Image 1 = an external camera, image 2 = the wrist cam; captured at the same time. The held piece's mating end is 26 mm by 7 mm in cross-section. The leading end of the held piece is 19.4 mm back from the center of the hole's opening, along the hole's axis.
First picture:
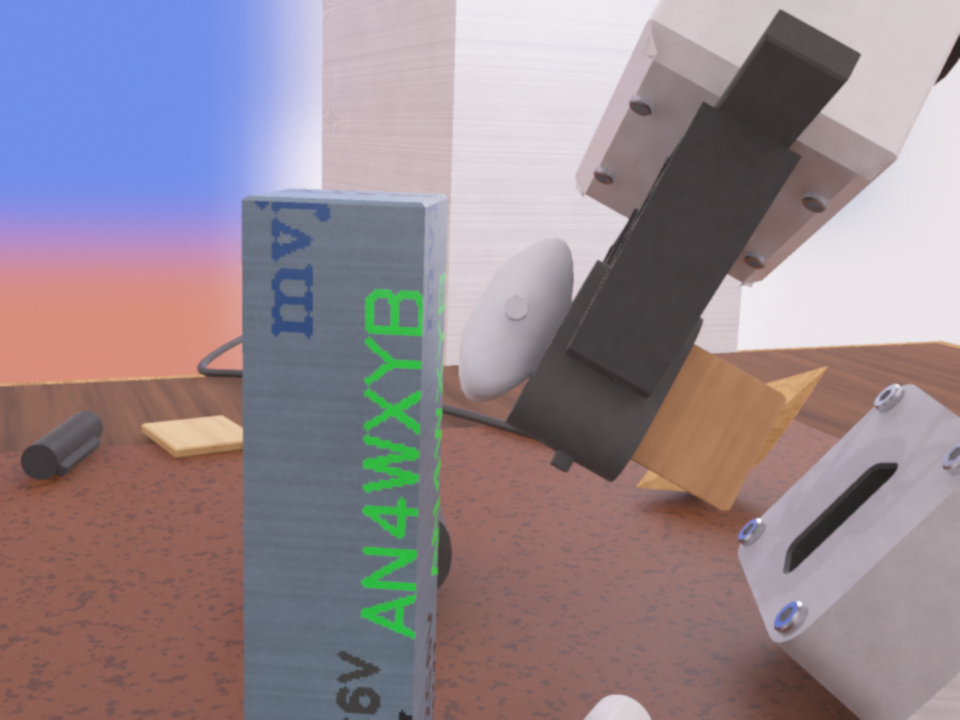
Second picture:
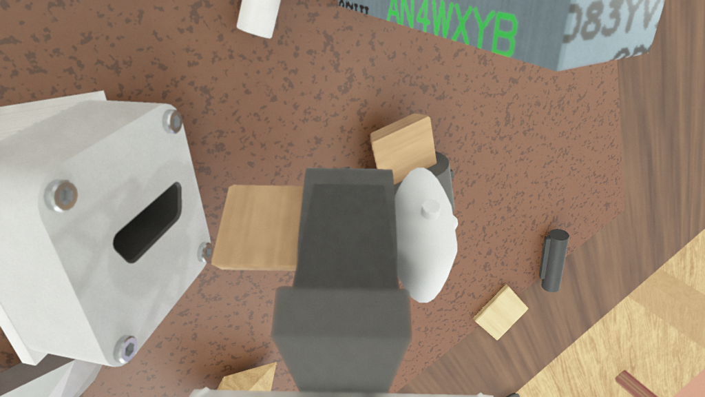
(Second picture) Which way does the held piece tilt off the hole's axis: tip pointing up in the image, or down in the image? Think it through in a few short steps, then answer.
Tip at [223, 229]
50 mm back along its center line: [409, 232]
If it were straight, that would be at [408, 251]
The difference has a component of 19.5 px up in the image
At about 3.91 px/mm, that's 19.5 / 3.91 = 5.0 mm
Its back end leans asin(5.0 / 50) = 6° that way, so its tip points down in the image
=> Down
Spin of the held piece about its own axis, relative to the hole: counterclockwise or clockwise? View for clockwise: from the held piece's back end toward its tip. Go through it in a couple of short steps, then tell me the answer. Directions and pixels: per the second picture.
Across its tip, its midline runs from [214, 268] to [231, 194]
Matched to the hole, that would run from [211, 257] to [233, 205]
So it's rolled about 20° counterclockwise
=> Counterclockwise
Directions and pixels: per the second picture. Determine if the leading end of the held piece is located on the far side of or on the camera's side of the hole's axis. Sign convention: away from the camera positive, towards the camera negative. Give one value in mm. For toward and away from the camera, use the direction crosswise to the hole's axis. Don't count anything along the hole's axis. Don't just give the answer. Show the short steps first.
The second picture: tip at [223, 229], hole at [153, 222]
The first picture: tip at [753, 455], hole at [836, 514]
Let g be the gap along the axis, d the offset away from the second picture's camera, and s the offset downward in the second picture
s ≈ -0.6 mm
In the second picture it looks 17.4 mm out along the axis: 0.81 g + 0.58 d = 17.4
In the first picture it looks 2.5 mm across the axis (down is positive): 0.73 d - 0.68 s = 2.5
Solving: g = 19.4 mm, d = 2.9 mm
=> 2.9
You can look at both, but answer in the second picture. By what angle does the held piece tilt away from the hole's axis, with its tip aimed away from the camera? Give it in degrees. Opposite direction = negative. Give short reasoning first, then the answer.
If it were straight, the held piece would be seen about 62° from end-on
It's seen about 74° from end-on
Its back end leans 74 - 62 = 12° away from the camera, so its tip points towards the camera
=> -12
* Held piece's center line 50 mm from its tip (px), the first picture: [530, 329]
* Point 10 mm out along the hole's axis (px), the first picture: [799, 480]
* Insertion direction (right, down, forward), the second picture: [-0.97, -0.09, 0.23]
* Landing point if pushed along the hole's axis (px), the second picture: [160, 221]
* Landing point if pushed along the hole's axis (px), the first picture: [825, 521]
